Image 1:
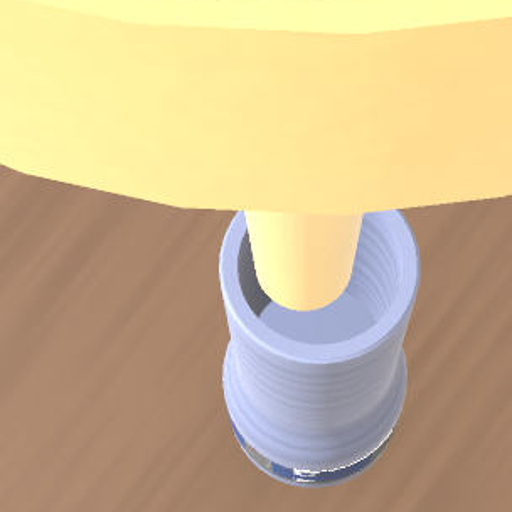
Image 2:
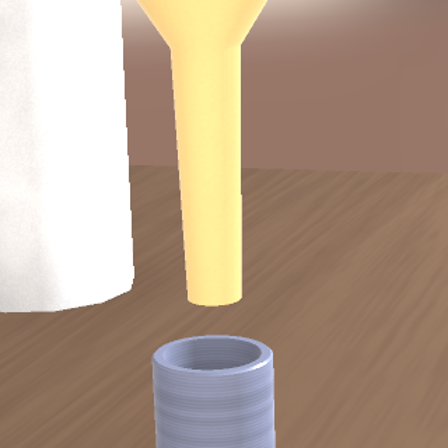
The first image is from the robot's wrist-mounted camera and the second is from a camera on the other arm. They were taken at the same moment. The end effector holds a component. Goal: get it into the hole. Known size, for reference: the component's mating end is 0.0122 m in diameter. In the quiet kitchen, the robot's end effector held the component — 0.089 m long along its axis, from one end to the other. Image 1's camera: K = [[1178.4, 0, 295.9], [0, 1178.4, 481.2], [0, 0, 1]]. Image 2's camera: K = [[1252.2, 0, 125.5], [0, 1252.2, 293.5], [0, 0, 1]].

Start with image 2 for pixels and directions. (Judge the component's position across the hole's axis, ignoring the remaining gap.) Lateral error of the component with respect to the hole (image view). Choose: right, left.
Right

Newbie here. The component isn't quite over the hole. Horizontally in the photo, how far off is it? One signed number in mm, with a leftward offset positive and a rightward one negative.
-1 mm

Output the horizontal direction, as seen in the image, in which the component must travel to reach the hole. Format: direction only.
left

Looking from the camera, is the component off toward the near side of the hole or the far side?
Far side

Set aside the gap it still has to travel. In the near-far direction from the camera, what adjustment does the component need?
Move it nearer the camera.
